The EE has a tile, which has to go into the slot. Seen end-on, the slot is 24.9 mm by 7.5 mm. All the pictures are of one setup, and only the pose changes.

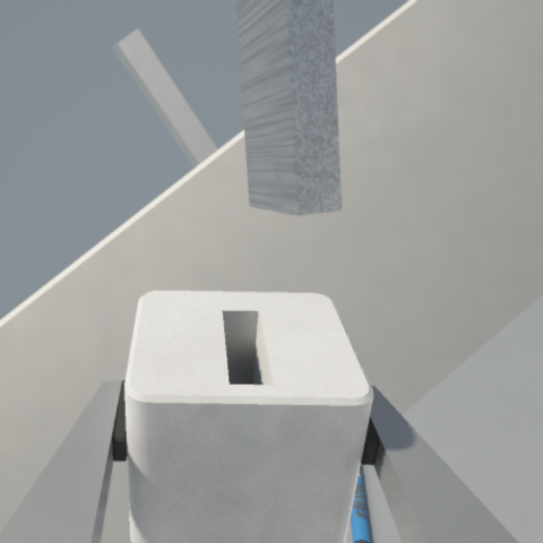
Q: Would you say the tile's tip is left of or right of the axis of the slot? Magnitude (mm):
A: 5.8 mm right
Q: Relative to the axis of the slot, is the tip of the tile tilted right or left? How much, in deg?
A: 8.3° right
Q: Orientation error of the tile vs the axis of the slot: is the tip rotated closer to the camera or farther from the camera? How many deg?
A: 14.3° closer
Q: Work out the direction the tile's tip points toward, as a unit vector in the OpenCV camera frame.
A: [0.09, 0.98, 0.19]
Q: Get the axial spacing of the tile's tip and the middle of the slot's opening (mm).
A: 26.9

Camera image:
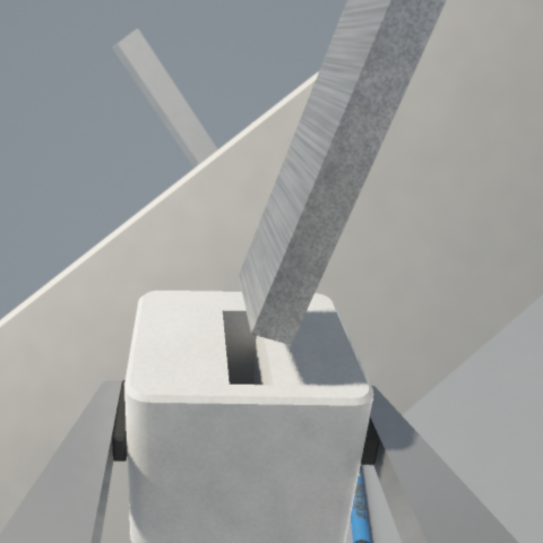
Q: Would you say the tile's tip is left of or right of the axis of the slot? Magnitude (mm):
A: 2.5 mm right
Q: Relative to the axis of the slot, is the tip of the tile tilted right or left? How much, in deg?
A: 16.8° left
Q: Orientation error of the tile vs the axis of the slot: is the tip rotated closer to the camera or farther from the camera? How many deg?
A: 7.2° closer
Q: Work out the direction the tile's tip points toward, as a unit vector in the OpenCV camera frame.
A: [-0.32, 0.88, 0.34]
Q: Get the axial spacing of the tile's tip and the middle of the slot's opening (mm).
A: 7.8

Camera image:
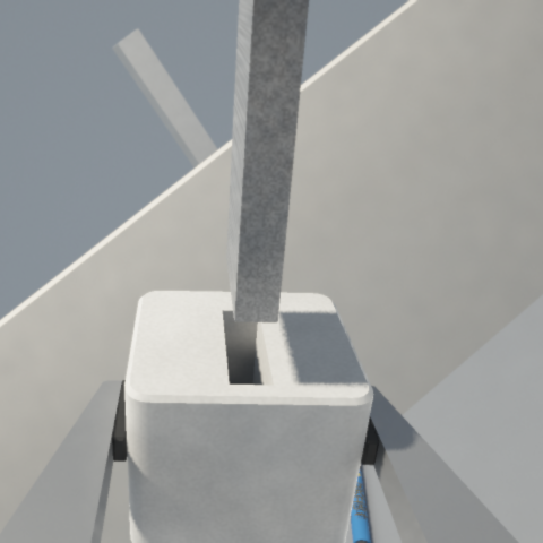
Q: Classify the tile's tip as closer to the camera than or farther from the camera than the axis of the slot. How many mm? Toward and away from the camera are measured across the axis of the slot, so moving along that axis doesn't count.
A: 0.0 mm
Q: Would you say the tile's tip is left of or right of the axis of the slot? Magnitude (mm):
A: 0.0 mm
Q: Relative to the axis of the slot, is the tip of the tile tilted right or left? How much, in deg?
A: 0.0°
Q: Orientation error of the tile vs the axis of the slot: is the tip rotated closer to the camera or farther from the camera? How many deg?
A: 0.0°
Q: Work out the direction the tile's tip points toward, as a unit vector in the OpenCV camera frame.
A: [-0.02, 0.90, 0.44]
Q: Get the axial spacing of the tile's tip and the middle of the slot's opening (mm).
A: 11.8
